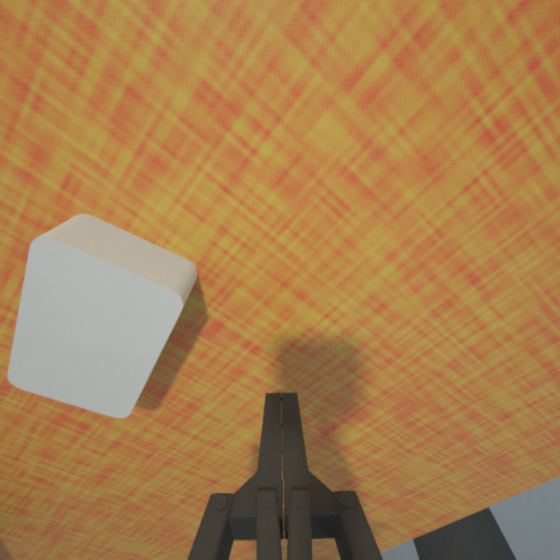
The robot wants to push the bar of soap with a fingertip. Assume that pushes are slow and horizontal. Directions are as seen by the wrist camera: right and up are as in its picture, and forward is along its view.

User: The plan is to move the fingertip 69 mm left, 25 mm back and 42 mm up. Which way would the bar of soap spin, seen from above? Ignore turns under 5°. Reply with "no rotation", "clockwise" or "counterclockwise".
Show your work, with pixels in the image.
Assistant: The push goes from (281, 404) to (98, 320).
In the image, it goes mostly left.
The center of mass is at (103, 325). Projected to the push's height, it's at (95, 336).
The push's line passes above the center of mass.
Pushing left, above the center of mass, turns it counterclockwise.
Answer: counterclockwise
